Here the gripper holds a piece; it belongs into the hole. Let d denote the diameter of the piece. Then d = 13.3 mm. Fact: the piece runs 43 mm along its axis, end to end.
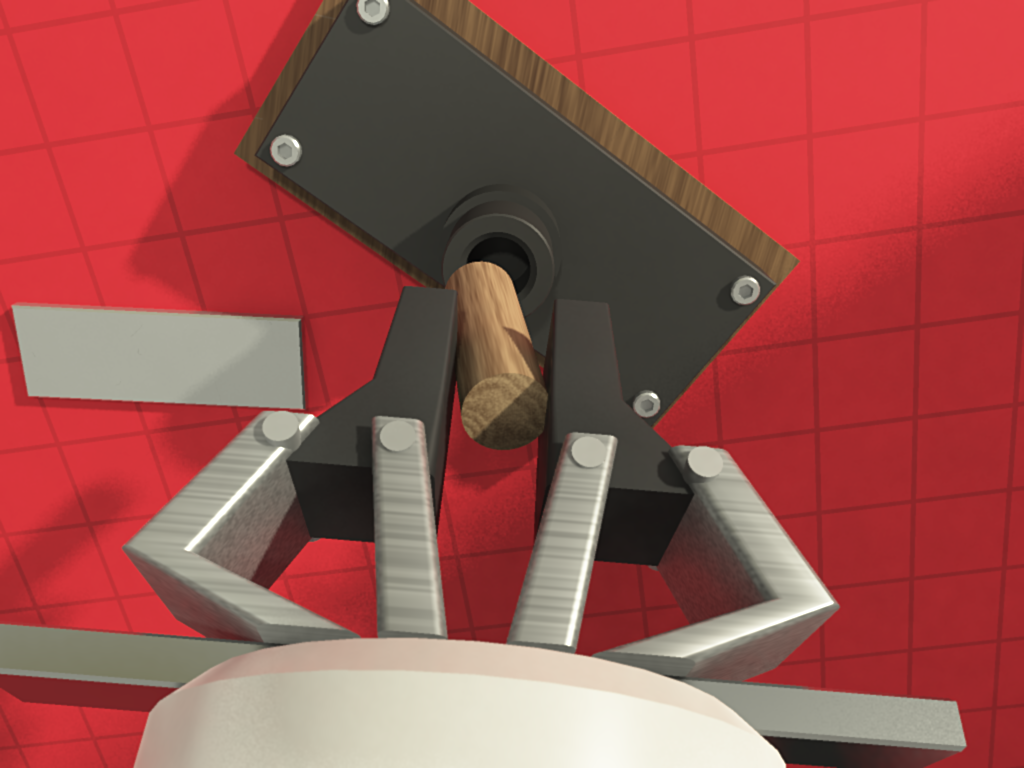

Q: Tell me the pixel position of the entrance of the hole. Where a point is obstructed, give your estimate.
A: (497, 270)
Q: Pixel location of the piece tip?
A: (479, 294)
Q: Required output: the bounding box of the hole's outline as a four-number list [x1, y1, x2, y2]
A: [465, 238, 530, 302]
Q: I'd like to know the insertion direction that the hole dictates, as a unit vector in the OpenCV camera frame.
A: [0.02, -0.37, 0.93]
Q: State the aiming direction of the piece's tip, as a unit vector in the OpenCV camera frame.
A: [-0.12, -0.49, 0.86]
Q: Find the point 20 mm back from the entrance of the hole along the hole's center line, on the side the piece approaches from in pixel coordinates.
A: (494, 298)
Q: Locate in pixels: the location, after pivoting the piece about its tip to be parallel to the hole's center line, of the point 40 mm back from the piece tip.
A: (465, 371)
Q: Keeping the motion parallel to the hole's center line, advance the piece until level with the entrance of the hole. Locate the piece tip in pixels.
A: (483, 274)
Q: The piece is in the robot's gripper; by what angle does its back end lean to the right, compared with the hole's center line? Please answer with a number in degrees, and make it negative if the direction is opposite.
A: 8
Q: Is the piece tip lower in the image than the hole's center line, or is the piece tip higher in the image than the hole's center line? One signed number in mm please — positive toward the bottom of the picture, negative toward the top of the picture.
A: 0.7
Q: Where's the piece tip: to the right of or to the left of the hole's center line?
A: left
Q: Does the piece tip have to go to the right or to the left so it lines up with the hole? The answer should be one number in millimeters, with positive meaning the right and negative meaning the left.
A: 3.0
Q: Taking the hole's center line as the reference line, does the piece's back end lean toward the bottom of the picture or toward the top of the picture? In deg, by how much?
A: down, 8 degrees
